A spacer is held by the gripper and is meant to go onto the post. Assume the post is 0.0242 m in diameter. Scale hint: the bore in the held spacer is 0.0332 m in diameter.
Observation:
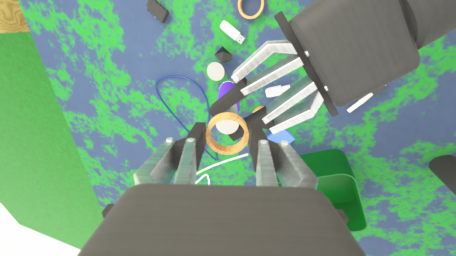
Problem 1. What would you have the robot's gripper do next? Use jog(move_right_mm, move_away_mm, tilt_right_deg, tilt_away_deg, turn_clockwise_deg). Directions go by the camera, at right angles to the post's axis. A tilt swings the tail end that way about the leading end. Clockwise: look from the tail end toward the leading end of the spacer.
jog(-0.3, -2.8, 0, 0, 0)
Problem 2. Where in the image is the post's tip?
(227,123)
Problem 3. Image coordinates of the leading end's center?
(227,131)
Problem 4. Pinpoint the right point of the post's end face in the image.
(238,124)
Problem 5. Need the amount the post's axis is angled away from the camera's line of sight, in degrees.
23
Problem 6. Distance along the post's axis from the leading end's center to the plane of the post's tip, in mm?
Can't tell exactly at this size: roughly 4 to 25 mm. A closer look would settle it.
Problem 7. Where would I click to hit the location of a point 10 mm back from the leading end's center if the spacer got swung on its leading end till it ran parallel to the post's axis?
(227,136)
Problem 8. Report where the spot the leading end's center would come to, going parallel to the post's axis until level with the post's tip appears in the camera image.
(227,126)
